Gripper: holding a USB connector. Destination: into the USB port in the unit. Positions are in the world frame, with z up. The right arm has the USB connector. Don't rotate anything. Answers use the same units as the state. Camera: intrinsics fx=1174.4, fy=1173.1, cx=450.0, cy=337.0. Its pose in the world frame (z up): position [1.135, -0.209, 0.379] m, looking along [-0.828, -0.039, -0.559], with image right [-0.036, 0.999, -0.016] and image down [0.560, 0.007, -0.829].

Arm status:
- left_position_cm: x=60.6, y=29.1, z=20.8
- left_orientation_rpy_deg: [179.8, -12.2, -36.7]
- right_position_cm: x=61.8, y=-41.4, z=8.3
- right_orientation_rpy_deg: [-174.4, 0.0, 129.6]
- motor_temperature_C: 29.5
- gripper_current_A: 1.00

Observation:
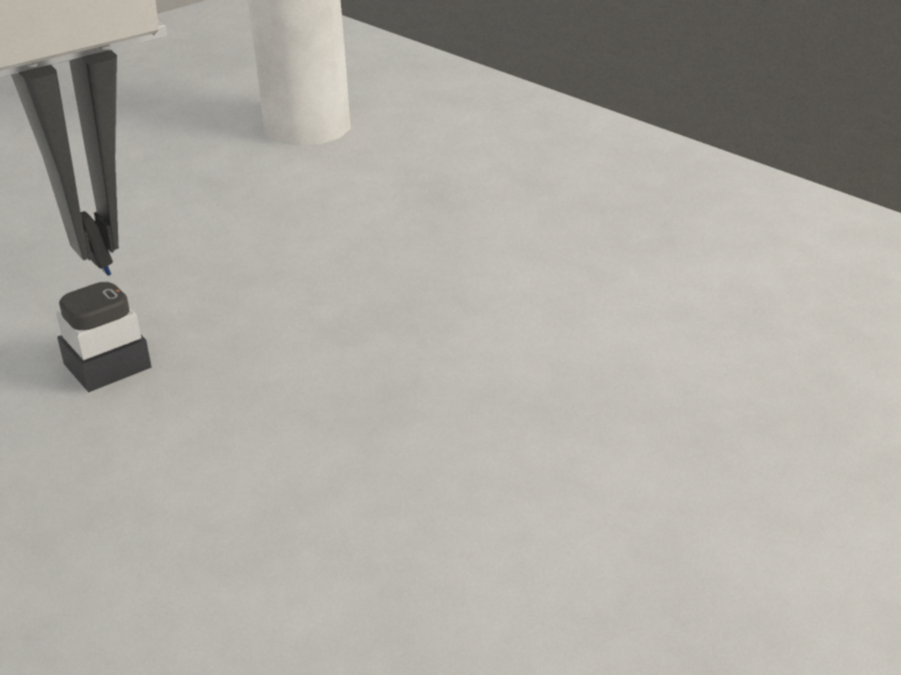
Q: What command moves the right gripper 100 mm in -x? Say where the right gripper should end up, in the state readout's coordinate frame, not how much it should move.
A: x=51.8, y=-41.4, z=8.3

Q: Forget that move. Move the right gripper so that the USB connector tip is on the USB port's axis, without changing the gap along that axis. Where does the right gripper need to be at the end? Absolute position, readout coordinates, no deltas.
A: x=62.4, y=-41.3, z=8.3

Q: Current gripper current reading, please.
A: 1.00 A
